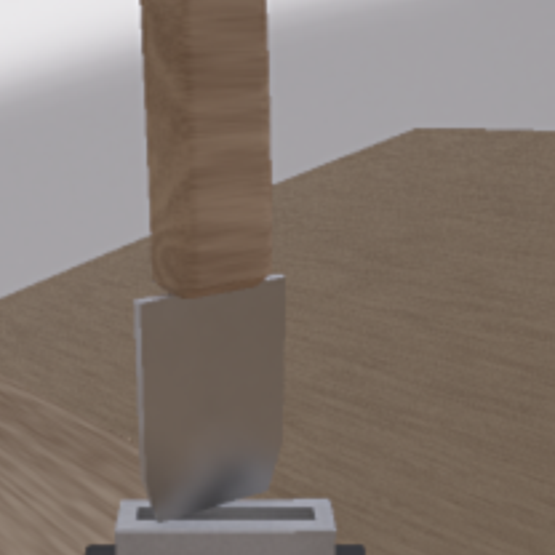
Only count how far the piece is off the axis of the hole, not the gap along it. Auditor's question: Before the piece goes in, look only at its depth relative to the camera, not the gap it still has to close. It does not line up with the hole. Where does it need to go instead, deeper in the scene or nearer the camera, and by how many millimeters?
Nearer the camera, 2 mm
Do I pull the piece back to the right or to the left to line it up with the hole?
right
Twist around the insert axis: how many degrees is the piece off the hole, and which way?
33°, counterclockwise
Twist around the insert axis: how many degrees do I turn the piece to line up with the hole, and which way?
33°, clockwise
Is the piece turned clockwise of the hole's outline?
No.
